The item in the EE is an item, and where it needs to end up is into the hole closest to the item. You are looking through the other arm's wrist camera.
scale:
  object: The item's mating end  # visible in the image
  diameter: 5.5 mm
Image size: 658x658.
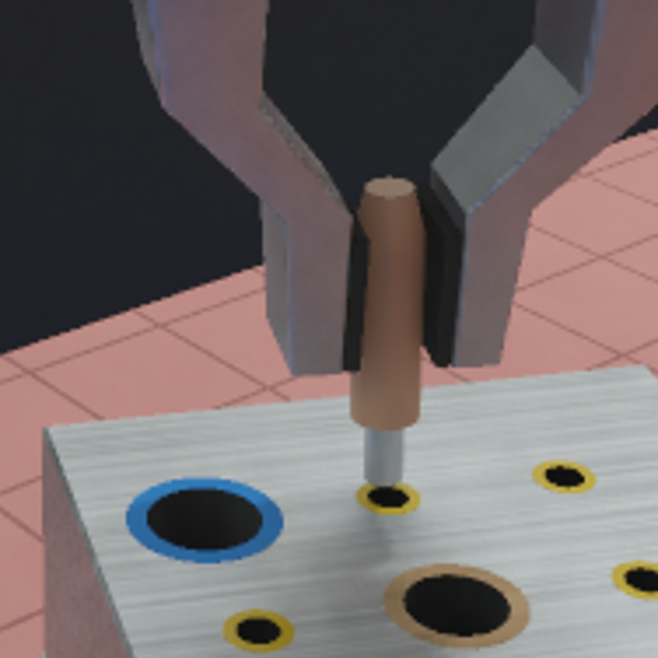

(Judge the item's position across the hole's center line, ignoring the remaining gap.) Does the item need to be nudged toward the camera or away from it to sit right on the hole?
Toward it
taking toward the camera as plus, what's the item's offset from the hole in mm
-2.0 mm
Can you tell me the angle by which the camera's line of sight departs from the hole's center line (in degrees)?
58.3°
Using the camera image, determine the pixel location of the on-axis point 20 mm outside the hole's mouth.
(399, 371)
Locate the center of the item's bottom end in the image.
(383, 481)
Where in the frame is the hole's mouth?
(388, 497)
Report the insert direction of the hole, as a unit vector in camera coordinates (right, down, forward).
[-0.02, 0.87, 0.49]
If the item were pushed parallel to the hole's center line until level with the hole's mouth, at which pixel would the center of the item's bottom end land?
(382, 489)
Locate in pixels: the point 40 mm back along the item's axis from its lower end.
(389, 220)
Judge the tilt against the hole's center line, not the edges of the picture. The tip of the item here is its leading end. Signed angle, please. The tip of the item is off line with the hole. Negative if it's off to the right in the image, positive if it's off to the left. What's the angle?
-3.1°
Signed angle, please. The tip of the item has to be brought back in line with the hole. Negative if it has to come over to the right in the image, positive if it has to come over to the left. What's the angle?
3.1°
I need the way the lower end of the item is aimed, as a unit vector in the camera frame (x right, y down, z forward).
[0.03, 0.87, 0.49]
